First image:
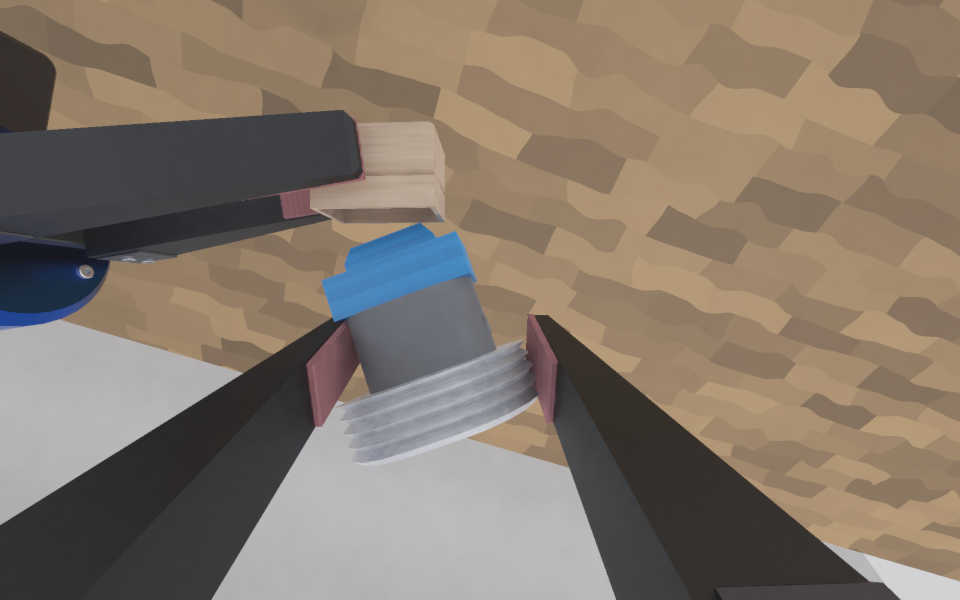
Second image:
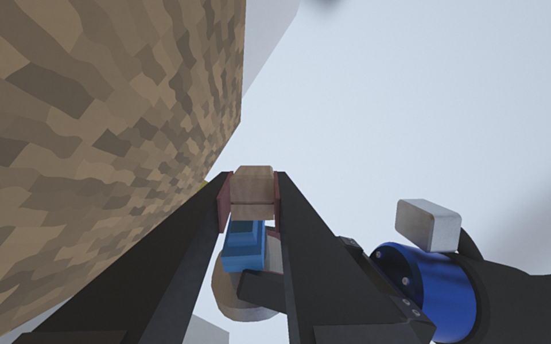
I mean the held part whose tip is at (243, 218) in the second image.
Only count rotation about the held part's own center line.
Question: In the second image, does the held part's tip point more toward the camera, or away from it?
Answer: Toward
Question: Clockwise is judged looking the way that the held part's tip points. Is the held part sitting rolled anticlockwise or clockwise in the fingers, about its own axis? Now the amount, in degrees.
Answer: Anticlockwise, 7°
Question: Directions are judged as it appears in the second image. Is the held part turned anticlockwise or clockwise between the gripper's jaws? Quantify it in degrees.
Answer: Clockwise, 7°
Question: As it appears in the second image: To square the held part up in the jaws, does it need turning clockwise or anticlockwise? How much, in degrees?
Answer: Anticlockwise, 7°
